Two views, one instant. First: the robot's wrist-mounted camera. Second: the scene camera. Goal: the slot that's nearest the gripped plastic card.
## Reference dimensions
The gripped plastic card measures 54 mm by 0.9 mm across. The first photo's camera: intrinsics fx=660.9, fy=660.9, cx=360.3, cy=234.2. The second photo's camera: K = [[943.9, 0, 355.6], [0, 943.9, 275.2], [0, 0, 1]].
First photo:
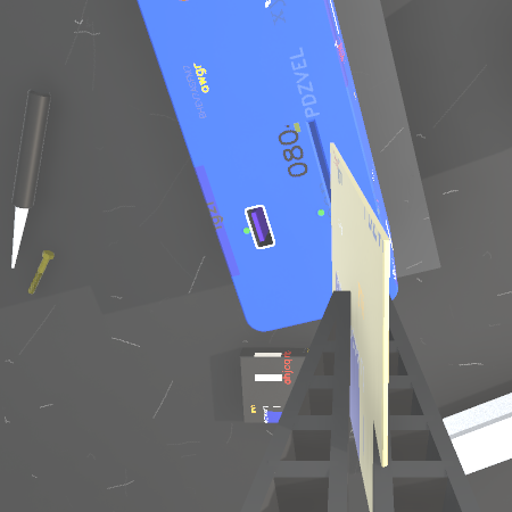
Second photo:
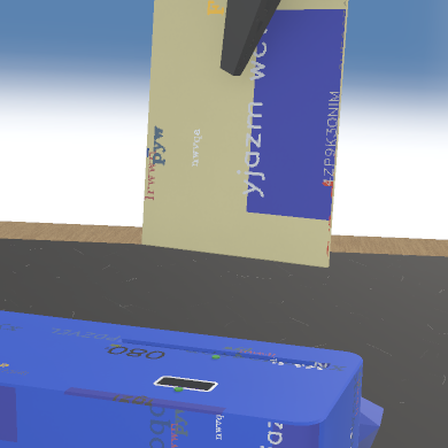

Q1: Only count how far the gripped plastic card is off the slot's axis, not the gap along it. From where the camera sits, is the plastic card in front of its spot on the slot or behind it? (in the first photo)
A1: behind

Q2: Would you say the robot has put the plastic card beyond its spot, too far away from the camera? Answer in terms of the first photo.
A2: Yes

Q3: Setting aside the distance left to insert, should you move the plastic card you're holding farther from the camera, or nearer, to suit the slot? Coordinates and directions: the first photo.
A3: Nearer

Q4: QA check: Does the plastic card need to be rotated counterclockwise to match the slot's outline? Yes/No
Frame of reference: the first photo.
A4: Yes

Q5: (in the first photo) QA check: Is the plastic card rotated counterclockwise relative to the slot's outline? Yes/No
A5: No

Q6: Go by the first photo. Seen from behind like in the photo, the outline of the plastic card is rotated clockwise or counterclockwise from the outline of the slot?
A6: clockwise

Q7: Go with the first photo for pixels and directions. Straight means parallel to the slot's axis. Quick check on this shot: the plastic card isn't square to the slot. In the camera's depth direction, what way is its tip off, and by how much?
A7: Away from the camera, 3°

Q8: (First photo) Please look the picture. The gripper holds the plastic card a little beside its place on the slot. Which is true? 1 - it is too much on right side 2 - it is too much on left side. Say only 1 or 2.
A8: 1

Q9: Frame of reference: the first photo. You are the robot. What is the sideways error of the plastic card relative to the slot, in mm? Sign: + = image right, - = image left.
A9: +1 mm

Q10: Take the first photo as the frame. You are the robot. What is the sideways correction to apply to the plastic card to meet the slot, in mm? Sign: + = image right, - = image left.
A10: -1 mm

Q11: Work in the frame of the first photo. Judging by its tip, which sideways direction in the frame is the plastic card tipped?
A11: Left

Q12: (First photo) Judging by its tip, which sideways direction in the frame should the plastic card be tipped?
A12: Right
